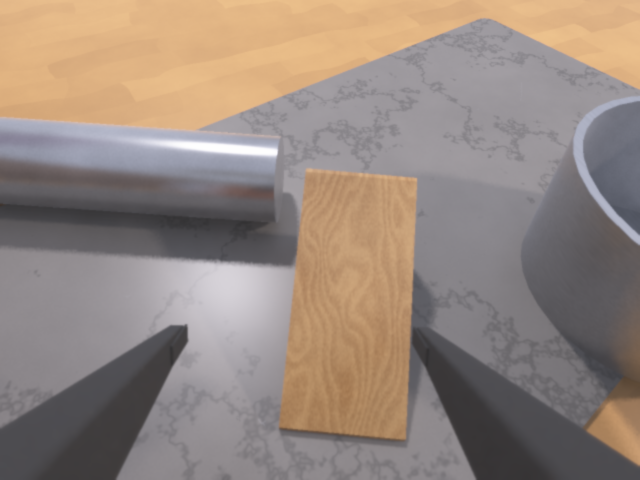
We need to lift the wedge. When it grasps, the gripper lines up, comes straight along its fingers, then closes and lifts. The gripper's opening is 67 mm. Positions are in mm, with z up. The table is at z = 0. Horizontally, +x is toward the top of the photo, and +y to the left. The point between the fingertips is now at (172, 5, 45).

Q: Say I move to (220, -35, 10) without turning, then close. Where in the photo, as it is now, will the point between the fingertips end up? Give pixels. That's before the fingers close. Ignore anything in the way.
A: (395, 270)

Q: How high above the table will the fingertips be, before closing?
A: 10 mm

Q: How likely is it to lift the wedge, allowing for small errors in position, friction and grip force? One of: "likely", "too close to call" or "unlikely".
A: unlikely

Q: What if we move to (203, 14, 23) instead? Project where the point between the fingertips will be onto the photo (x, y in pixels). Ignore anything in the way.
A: (282, 284)

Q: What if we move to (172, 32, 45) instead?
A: (213, 332)
